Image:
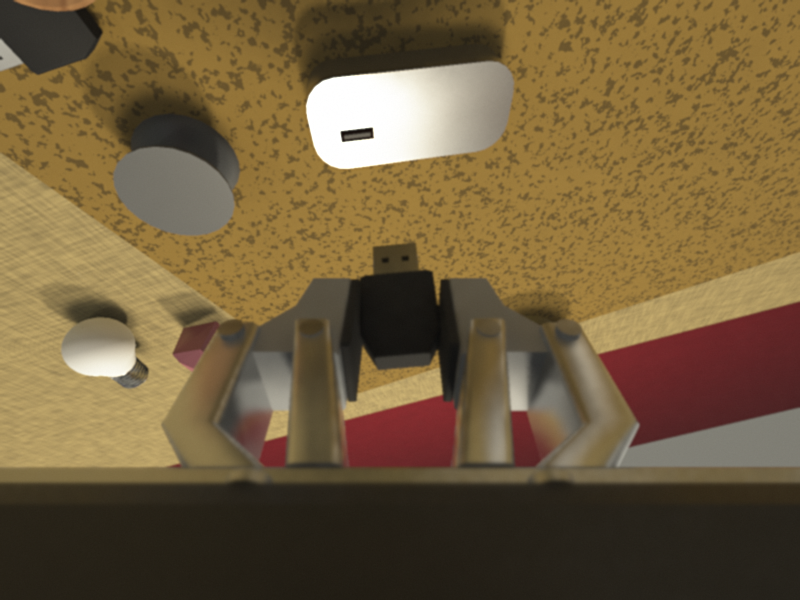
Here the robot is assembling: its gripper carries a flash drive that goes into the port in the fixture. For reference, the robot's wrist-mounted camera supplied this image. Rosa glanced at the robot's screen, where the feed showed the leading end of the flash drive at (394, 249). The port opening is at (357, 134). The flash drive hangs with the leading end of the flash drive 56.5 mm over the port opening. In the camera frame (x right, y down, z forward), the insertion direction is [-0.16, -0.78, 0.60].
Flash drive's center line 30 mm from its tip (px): (401, 344)
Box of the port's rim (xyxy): [339, 126, 374, 143]
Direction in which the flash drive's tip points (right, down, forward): [-0.06, -0.81, 0.59]
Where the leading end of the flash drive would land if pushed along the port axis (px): (371, 141)

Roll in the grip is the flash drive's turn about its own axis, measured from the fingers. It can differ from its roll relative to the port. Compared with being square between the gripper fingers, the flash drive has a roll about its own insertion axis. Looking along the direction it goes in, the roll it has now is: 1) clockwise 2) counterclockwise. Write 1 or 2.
2

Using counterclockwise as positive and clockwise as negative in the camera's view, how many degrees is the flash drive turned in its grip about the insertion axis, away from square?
+4°

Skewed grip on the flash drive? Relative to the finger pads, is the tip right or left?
Left

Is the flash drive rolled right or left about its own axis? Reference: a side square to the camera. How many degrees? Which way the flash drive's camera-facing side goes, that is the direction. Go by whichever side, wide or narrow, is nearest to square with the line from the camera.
Left, 2°

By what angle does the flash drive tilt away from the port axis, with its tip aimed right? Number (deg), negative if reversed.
+6

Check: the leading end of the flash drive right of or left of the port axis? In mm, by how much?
Right, 4.4 mm

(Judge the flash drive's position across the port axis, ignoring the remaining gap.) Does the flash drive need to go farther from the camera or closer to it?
Closer to the camera, by 3.6 mm.

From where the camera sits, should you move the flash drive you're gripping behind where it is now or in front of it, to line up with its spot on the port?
In front

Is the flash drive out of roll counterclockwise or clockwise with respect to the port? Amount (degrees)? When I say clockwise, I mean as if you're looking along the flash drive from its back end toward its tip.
Counterclockwise, 2°

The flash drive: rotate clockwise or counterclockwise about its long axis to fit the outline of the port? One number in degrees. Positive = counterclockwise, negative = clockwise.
-2

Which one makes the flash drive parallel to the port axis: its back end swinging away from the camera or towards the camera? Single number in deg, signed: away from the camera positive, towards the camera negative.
-1
